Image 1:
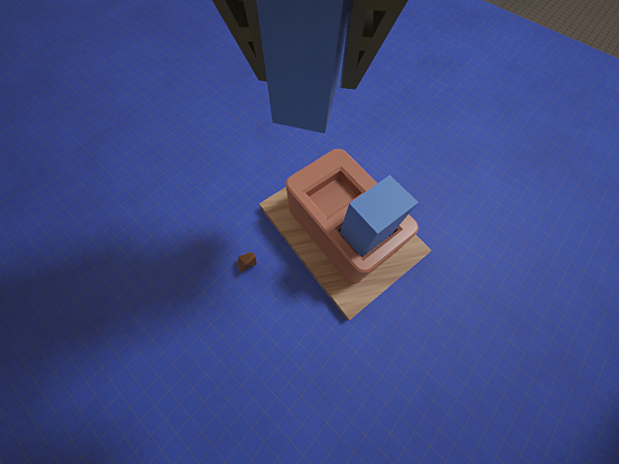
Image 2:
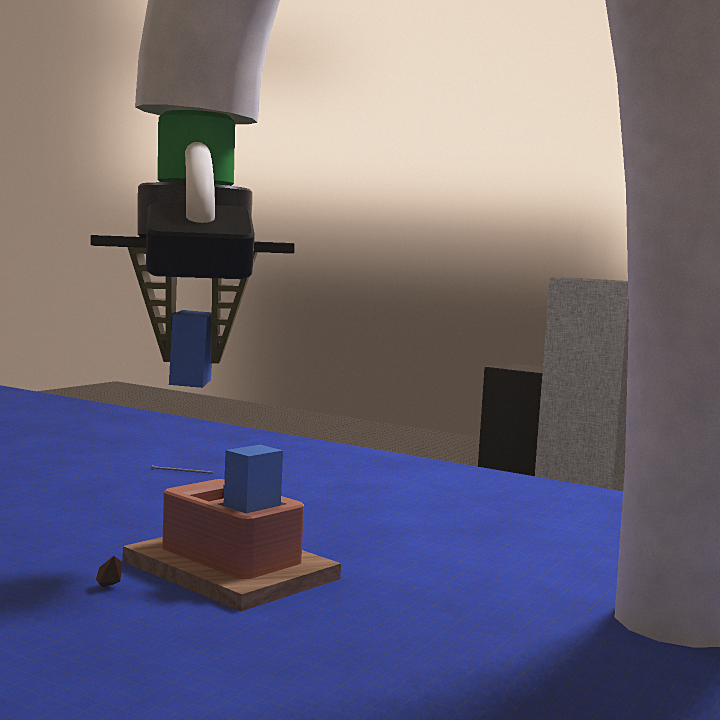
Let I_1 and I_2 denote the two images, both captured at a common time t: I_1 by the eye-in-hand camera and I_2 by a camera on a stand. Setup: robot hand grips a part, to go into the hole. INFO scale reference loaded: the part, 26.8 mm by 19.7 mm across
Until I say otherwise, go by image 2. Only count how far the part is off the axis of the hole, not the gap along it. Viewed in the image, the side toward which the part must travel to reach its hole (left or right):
Right
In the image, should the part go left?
No
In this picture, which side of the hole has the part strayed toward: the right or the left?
It has strayed toward the left.
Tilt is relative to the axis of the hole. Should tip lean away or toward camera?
toward
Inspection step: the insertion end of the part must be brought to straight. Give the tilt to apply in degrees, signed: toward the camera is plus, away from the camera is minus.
2°
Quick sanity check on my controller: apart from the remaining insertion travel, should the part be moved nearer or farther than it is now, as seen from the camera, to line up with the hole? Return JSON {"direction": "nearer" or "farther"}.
{"direction": "farther"}
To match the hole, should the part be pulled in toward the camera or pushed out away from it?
Pushed out
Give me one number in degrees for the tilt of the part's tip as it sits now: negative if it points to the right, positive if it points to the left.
+2°
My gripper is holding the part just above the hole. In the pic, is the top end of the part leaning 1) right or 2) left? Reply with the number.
1
